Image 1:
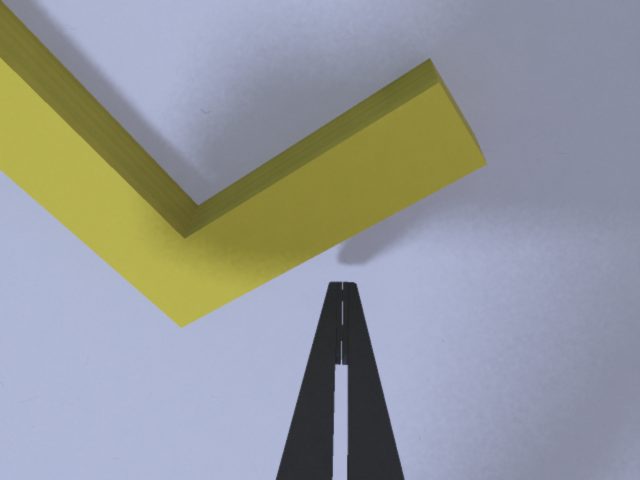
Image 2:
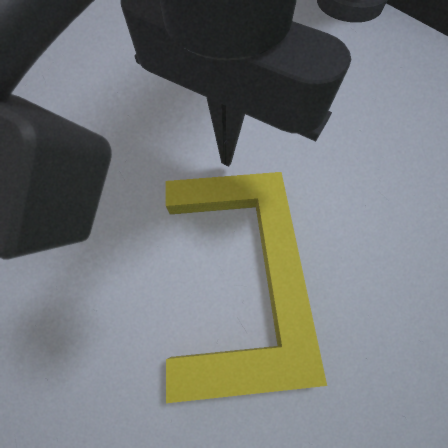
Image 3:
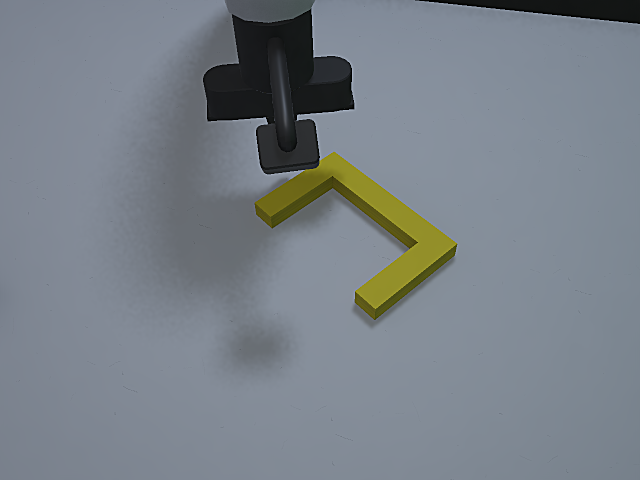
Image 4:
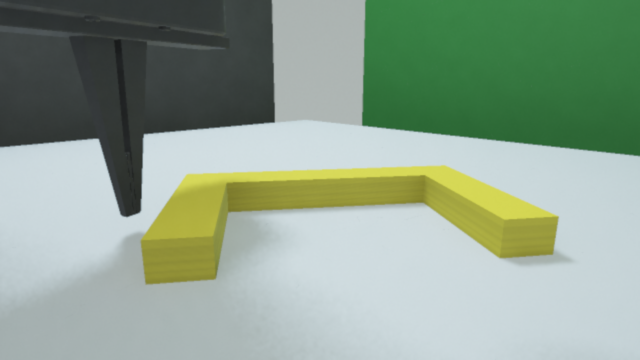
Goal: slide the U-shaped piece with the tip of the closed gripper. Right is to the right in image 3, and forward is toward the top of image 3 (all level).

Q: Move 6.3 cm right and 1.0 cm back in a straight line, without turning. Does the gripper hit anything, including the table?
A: Yes.
